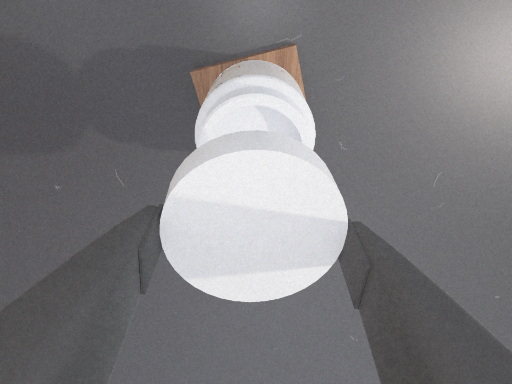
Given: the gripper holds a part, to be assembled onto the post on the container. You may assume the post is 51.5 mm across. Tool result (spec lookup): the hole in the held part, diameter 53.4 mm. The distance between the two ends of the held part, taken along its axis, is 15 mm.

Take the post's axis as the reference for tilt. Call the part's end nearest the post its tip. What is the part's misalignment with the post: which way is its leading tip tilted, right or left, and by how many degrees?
Left, 3 degrees

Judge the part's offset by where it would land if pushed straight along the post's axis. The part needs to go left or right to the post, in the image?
Right

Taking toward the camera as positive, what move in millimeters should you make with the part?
4 mm

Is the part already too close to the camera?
No

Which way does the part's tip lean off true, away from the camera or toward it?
Toward

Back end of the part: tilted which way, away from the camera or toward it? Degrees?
Away from the camera, 3°
